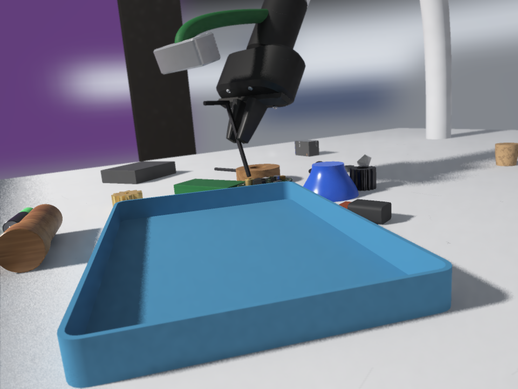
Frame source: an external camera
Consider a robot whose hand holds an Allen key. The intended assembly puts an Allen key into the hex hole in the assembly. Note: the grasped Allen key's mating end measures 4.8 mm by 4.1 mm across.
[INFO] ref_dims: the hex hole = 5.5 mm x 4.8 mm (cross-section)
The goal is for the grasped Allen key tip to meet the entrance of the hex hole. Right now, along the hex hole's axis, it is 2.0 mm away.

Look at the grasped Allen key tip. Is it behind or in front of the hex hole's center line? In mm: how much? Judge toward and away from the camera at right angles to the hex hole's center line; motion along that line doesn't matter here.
Hard to tell from this view: somewhere between 10.0 mm in front and 14.0 mm behind. A closer look or another angle would help.

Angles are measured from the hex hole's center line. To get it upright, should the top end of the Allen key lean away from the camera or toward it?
toward

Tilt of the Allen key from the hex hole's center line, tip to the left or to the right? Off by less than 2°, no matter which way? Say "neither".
right
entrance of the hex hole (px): (249, 178)
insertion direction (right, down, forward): [0.07, 0.97, 0.21]
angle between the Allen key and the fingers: 36°
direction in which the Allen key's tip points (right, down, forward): [0.29, 0.95, -0.08]
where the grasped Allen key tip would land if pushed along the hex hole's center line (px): (249, 178)
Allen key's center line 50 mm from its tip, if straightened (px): (245, 126)
